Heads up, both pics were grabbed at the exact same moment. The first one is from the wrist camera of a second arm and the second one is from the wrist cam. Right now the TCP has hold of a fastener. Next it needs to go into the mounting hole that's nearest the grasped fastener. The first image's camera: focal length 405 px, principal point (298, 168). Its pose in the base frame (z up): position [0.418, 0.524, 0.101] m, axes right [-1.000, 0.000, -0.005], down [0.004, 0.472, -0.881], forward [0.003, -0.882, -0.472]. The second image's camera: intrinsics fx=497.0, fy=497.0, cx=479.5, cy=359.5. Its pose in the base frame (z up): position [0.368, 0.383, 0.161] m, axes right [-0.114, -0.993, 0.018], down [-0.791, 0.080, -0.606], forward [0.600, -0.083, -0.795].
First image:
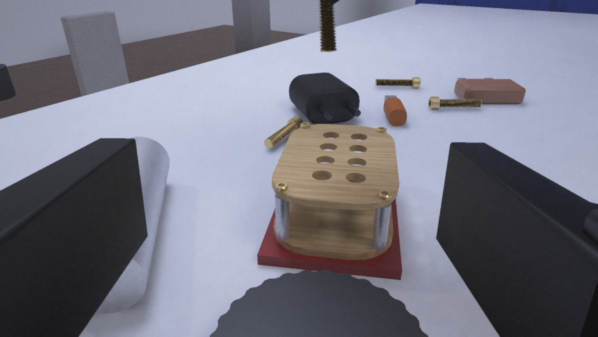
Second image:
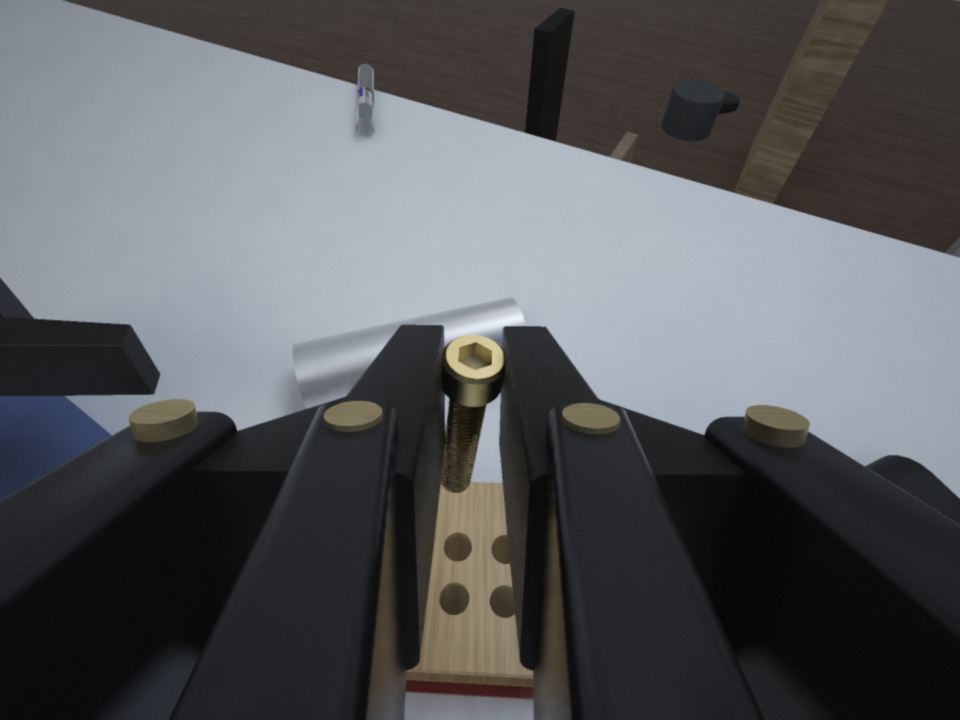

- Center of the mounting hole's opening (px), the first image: (325, 160)
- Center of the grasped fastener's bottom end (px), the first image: (328, 51)
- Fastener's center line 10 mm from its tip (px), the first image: (327, 20)
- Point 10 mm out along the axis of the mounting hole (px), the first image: (326, 136)
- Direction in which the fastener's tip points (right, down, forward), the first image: [0.07, 0.92, 0.38]
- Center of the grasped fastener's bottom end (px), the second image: (455, 479)
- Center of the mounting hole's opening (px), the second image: (457, 546)
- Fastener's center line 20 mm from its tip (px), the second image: (465, 420)
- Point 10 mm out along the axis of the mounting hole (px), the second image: (457, 534)
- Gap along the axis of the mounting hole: 42.0 mm
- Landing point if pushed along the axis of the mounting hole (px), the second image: (459, 546)
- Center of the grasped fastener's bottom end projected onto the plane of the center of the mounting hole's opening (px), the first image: (325, 159)

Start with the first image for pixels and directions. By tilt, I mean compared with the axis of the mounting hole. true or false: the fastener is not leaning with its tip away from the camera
true

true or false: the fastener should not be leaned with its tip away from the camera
false

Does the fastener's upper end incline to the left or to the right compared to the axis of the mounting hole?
Left

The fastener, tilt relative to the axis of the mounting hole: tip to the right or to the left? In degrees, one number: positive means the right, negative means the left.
4

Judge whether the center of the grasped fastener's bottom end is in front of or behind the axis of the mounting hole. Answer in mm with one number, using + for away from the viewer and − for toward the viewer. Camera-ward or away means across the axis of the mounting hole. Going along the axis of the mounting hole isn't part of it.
0.3
